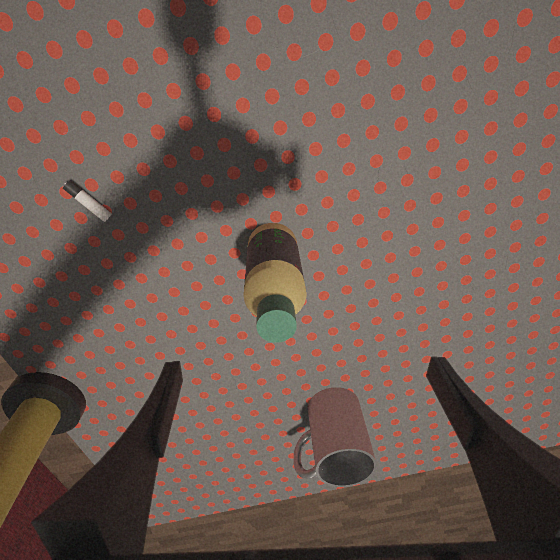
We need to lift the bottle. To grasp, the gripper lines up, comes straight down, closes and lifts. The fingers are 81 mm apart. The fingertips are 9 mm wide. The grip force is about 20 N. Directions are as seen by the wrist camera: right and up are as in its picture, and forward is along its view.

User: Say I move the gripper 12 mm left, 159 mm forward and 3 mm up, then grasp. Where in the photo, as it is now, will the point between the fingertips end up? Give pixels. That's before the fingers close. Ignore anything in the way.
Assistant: (275, 313)

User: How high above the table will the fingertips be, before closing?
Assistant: 112 mm

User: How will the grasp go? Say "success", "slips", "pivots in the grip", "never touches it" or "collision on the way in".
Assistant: success

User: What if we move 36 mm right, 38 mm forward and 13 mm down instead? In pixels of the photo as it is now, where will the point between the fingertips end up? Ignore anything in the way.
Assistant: (384, 377)

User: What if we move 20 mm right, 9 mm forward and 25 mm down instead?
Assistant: (360, 433)

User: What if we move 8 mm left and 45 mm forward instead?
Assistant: (282, 344)

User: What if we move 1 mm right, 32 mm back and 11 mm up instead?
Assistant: (321, 353)

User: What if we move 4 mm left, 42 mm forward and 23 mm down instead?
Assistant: (289, 397)

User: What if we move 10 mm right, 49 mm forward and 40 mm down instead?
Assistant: (319, 430)

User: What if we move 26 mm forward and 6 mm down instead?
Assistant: (301, 368)

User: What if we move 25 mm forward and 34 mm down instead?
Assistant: (301, 439)
